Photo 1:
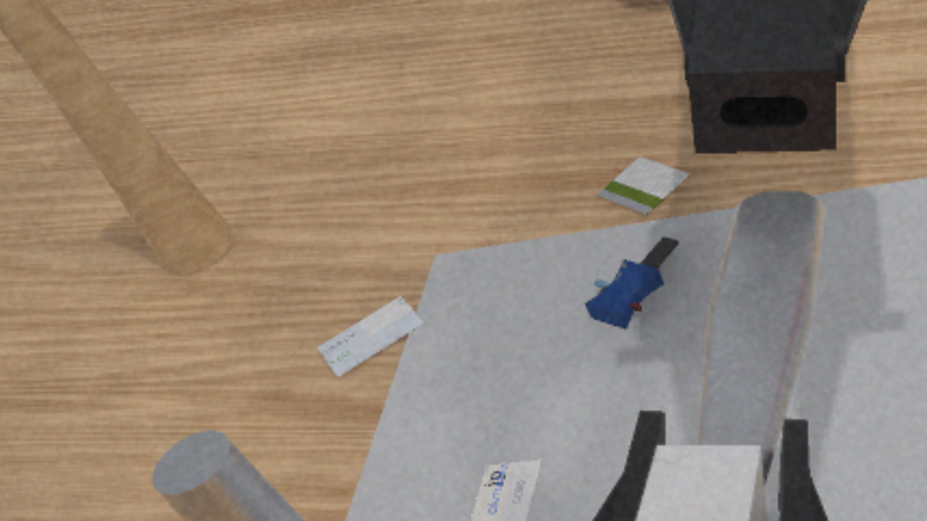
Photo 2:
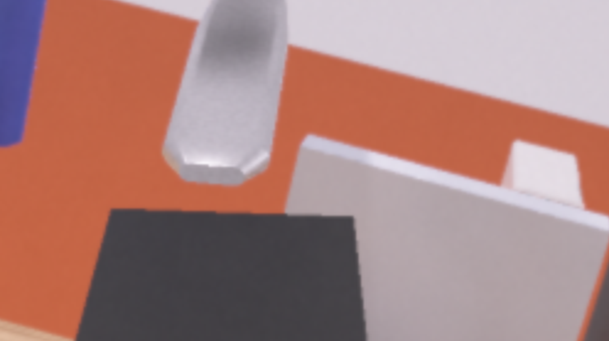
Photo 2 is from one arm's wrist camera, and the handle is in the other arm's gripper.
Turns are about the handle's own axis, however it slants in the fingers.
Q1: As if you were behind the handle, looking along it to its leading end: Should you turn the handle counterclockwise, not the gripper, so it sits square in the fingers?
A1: no

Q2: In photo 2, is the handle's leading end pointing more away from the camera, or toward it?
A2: toward

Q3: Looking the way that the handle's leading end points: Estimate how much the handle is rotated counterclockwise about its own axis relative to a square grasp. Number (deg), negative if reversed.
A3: +7

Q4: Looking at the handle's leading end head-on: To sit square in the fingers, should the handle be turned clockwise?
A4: no

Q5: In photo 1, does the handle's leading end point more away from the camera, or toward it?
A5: away
